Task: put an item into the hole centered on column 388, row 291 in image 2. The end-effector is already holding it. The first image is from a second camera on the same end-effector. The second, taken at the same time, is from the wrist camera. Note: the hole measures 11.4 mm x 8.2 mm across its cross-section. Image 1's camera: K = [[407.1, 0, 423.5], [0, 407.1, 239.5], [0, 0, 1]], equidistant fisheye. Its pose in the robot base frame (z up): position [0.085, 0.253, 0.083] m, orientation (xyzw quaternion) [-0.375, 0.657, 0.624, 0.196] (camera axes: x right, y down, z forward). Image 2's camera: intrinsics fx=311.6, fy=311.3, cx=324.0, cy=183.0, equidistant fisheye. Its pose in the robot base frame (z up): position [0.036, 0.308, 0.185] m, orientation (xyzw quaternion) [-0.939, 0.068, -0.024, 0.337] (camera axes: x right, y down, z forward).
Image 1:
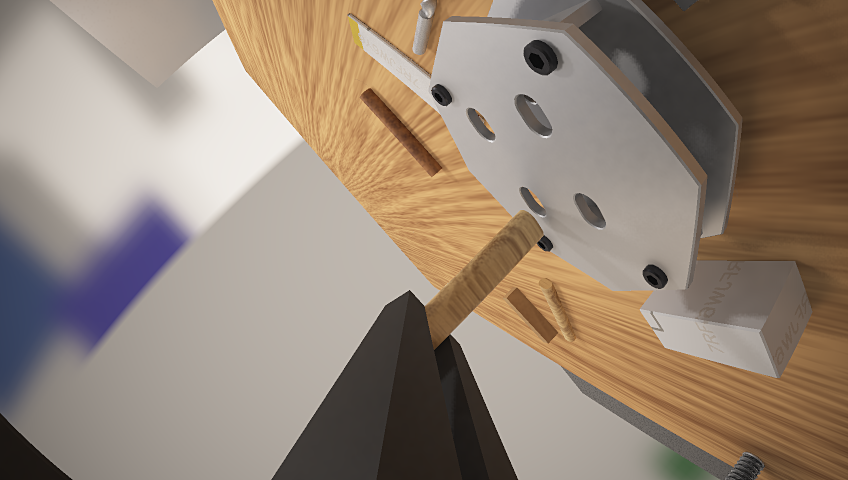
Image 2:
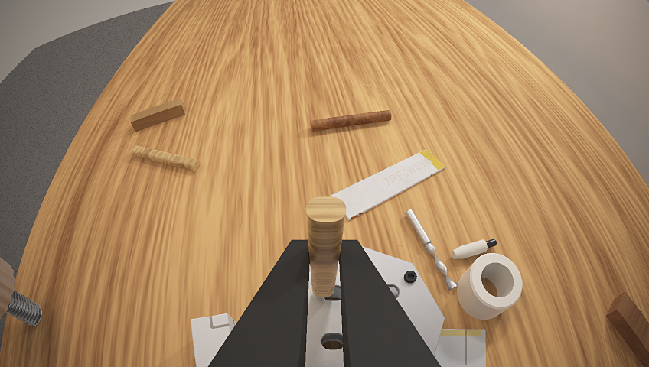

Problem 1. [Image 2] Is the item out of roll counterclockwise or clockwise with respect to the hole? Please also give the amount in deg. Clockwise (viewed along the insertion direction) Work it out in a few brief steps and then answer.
Across its leading end, its midline runs from (312, 289) to (334, 289)
Matched to the hole, that would run from (312, 289) to (334, 289)
So it's rolled about 0°
So: 0°

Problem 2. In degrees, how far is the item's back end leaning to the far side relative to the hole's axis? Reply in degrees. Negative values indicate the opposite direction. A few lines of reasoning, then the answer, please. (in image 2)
If it were straight, the item would be seen about 20° from end-on
It's seen about 16° from end-on
Its back end leans 20 - 16 = 4° to the near side, so its leading end points to the far side
So: -4
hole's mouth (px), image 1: (480, 125)
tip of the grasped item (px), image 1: (531, 223)
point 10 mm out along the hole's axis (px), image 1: (455, 147)
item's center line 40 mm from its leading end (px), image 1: (437, 319)
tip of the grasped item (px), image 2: (323, 289)
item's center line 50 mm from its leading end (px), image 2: (324, 249)
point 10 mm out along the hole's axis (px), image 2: (392, 285)
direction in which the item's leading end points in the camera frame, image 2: [-0.01, 0.58, 0.81]
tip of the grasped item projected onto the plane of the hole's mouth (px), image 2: (323, 292)
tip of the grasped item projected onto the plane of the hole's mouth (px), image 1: (539, 214)

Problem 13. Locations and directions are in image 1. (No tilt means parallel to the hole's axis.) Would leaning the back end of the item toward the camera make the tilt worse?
Yes
